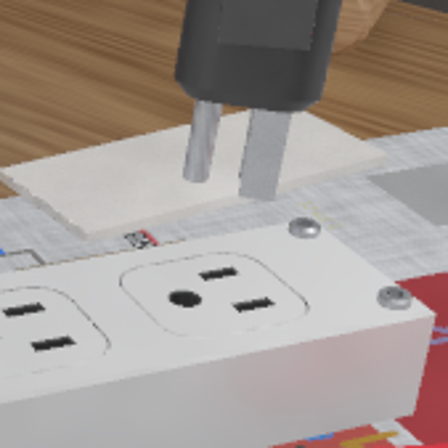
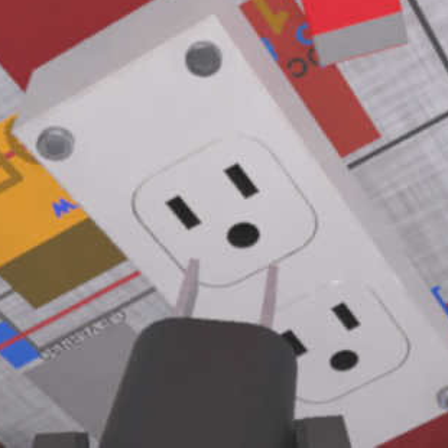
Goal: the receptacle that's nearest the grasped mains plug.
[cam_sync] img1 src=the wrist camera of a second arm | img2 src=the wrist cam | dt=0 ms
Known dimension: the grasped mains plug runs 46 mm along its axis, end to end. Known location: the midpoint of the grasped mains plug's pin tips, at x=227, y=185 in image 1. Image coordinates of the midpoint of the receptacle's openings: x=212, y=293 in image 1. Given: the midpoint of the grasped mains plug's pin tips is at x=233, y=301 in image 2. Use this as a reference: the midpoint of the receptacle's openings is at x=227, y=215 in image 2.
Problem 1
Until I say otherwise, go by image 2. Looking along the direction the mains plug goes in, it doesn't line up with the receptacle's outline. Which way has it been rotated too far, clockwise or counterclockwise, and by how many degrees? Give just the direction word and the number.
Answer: clockwise 33
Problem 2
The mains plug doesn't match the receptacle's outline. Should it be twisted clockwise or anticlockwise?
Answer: anticlockwise
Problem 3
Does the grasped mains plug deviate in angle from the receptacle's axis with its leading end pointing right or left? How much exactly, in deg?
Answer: right, 10 degrees
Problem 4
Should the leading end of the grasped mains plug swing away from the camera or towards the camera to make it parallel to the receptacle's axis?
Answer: towards
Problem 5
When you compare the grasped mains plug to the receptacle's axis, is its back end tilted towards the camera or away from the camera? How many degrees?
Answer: towards, 4 degrees
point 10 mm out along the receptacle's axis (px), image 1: x=218, y=247
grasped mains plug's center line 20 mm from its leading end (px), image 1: x=248, y=77
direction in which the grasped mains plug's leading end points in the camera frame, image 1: [-0.10, 0.92, 0.38]
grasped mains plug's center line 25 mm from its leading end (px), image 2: x=207, y=424
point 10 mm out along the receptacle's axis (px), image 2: x=229, y=250
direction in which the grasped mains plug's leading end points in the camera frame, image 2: [0.06, -0.39, 0.92]
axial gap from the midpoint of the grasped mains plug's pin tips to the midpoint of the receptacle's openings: 0.023 m
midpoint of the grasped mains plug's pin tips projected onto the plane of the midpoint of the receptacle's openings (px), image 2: x=227, y=214
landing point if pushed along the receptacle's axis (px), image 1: x=212, y=293
